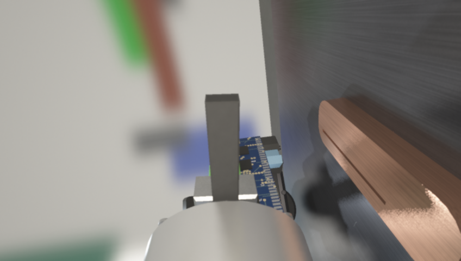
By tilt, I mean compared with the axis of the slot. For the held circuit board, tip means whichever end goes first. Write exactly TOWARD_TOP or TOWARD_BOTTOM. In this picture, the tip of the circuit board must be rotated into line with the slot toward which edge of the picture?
TOWARD_TOP
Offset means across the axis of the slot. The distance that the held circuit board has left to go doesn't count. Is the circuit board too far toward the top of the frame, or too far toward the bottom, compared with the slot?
Too far toward the top
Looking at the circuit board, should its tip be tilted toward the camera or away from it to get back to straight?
toward
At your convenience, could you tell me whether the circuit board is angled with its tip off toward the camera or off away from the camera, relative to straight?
Away
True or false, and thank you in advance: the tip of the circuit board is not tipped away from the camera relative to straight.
False
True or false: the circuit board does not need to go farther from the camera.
True
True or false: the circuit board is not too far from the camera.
False
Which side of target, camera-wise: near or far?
Far.
